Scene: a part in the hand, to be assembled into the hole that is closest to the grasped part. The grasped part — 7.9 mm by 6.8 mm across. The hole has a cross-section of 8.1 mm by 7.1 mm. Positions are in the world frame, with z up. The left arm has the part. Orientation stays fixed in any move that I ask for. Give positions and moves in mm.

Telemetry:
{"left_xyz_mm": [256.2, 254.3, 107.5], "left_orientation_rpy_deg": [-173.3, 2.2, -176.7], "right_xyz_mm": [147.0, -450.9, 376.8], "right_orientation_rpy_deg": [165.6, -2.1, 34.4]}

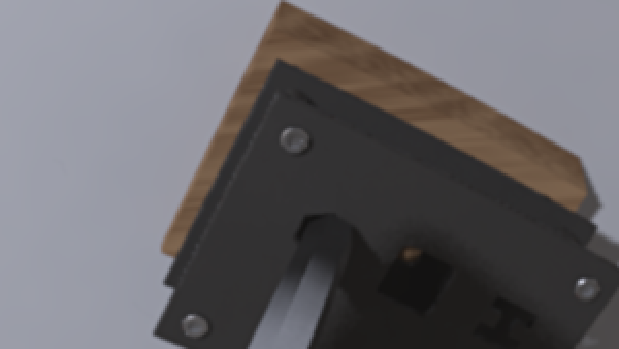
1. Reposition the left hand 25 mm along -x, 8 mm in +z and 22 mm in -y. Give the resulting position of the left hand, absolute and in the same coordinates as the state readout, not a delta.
[231.2, 232.3, 115.5]
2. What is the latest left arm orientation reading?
[-173.3, 2.2, -176.7]
